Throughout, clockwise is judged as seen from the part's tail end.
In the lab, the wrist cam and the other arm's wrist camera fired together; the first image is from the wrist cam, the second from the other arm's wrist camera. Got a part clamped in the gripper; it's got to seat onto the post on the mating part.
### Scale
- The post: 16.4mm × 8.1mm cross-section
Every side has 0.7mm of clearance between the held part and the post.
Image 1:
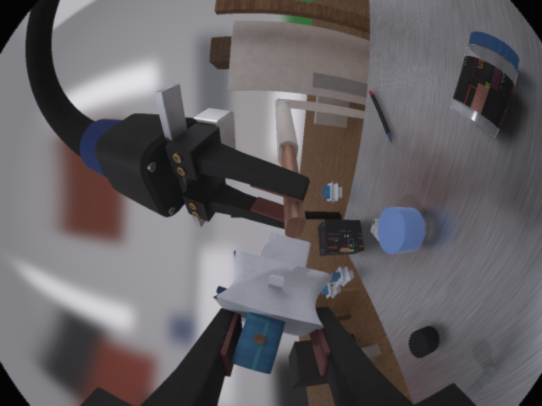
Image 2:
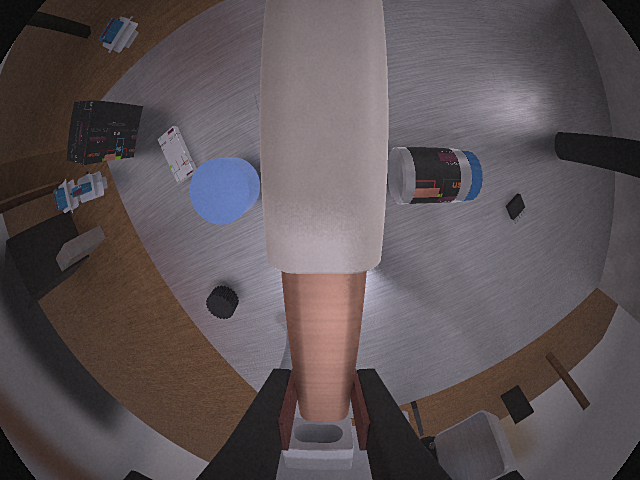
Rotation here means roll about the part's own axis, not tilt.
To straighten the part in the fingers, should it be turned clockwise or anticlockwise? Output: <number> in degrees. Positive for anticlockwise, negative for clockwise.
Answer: 3.2
